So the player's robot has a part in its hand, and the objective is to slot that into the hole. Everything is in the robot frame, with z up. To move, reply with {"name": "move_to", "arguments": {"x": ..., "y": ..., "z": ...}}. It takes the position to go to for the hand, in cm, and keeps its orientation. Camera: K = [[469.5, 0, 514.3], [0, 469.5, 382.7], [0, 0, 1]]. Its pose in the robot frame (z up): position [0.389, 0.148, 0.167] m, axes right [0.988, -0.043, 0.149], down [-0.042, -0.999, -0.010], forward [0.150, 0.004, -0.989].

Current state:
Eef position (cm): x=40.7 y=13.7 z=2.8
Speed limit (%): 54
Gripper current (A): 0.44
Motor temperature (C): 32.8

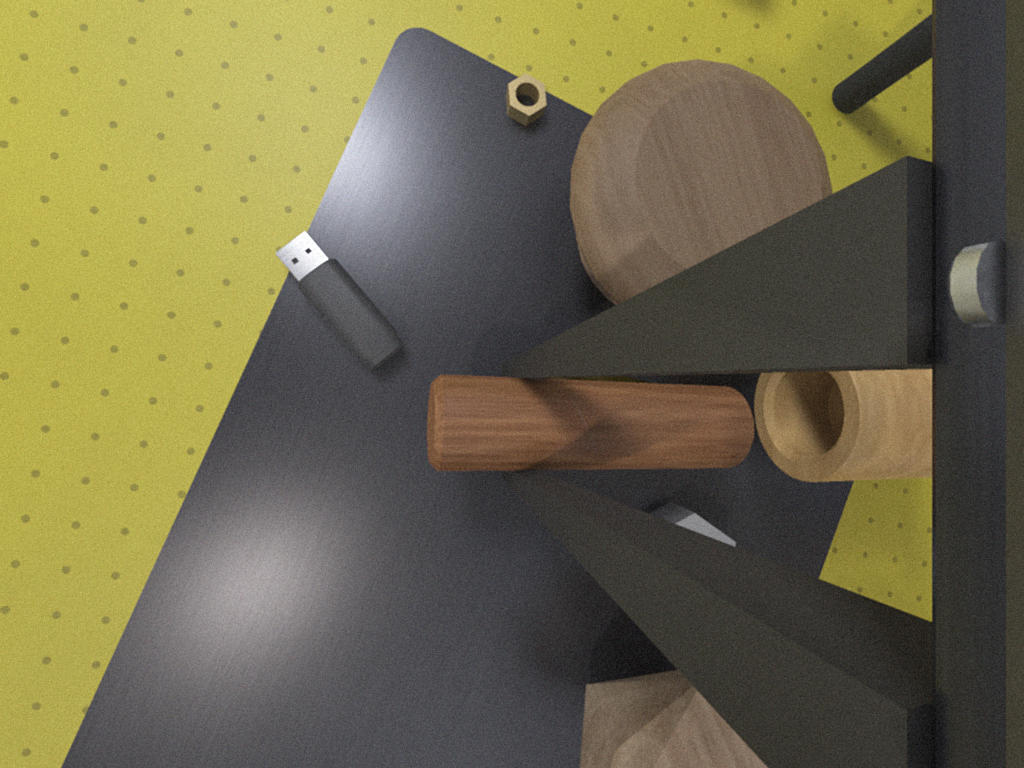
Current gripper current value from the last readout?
0.44 A
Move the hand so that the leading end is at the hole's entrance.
{"name": "move_to", "arguments": {"x": 42.6, "y": 14.2, "z": 3.5}}
